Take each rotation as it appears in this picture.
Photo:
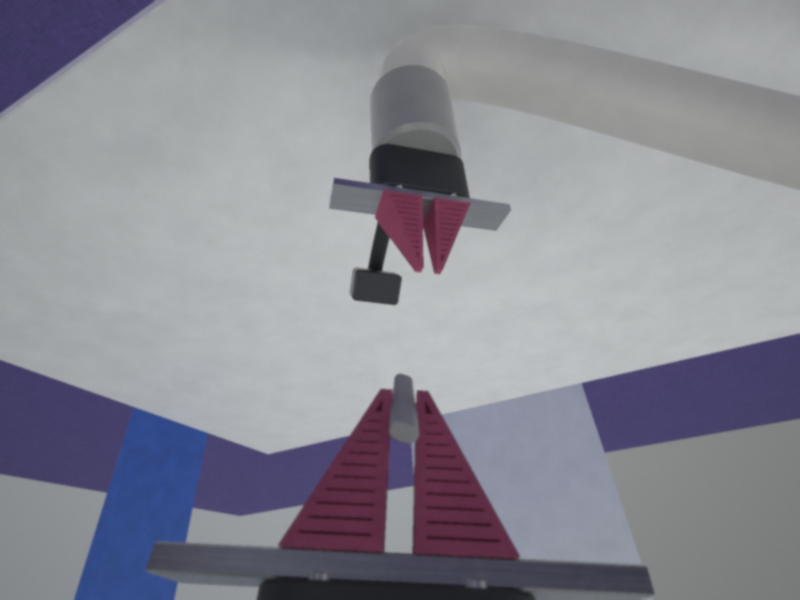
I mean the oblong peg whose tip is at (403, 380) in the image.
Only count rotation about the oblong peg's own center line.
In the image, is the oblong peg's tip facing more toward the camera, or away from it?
Away
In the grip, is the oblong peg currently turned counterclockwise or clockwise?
Clockwise
